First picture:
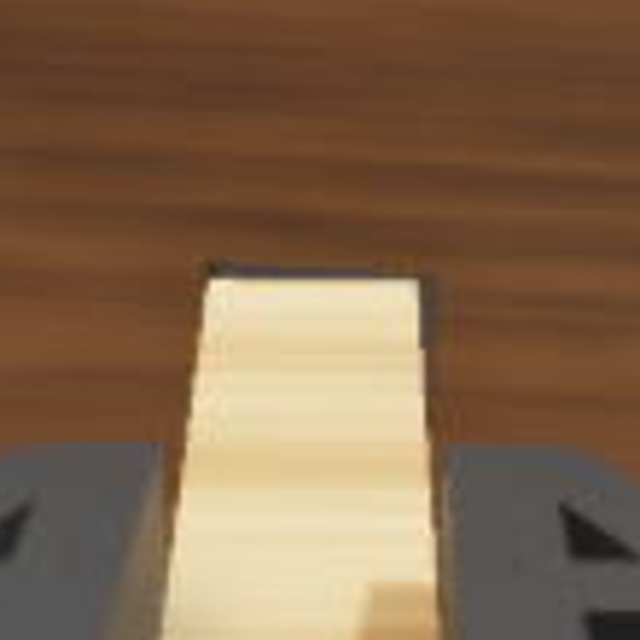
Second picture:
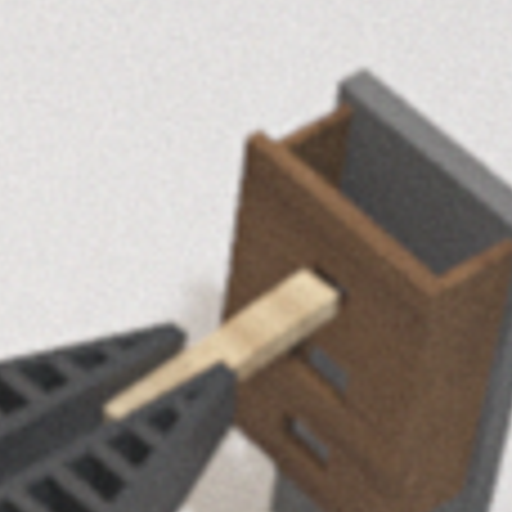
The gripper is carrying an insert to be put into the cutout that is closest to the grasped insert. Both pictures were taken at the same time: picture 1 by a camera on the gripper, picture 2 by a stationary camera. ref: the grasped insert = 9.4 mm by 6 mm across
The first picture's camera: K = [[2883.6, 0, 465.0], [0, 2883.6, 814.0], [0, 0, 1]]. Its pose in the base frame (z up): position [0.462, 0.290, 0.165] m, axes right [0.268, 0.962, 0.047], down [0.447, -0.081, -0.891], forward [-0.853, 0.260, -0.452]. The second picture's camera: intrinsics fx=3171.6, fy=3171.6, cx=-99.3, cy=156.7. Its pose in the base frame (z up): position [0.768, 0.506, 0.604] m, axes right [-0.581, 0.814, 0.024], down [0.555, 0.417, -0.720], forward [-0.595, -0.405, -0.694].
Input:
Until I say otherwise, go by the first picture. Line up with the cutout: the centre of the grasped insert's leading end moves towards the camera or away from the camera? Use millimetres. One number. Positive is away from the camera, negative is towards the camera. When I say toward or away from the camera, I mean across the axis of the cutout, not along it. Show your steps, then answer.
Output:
The first picture: tip at (313, 344), cutout at (320, 344)
The second picture: tip at (318, 292), cutout at (330, 289)
Let g be the gap along the axis, d the offset away from the first picture's camera, and s the offset to the right in the first picture
s ≈ -0.3 mm
In the first picture it looks 0.1 mm out along the axis: 0.31 g + 0.95 d = 0.1
In the second picture it looks 2.4 mm out along the axis: 0.85 g + 0.5 d - 0.17 s = 2.4
Solving: g = 3.3 mm, d = -1.0 mm
Final answer: 1.0

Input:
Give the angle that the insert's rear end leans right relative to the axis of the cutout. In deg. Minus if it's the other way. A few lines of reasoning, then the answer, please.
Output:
Tip at (313, 344)
30 mm back along its center line: (304, 617)
If it were straight, that would be at (241, 593)
The difference has a component of 66.9 px right
At about 27.41 px/mm, that's 66.9 / 27.41 = 2.4 mm
Its rear end leans asin(2.4 / 30) = 5° that way, so its tip points left
Final answer: 5

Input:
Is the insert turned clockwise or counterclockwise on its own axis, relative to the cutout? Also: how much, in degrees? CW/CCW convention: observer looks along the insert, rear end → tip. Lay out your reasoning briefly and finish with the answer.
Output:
Across its tip, its midline runs from (211, 343) to (415, 344)
Matched to the cutout, that would run from (211, 340) to (415, 347)
So it's rolled about 2° counterclockwise
Final answer: Counterclockwise, 2°
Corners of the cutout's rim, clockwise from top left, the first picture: (207, 262), (436, 275), (430, 424), (206, 411)
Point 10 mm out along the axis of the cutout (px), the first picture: (301, 413)
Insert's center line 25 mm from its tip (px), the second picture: (234, 350)
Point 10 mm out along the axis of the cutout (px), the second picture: (294, 309)
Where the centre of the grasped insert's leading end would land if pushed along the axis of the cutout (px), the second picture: (330, 285)
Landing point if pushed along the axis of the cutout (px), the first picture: (319, 322)

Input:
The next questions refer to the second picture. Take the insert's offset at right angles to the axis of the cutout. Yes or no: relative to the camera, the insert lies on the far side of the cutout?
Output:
No

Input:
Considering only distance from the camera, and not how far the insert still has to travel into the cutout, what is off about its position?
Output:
It is too close to the camera
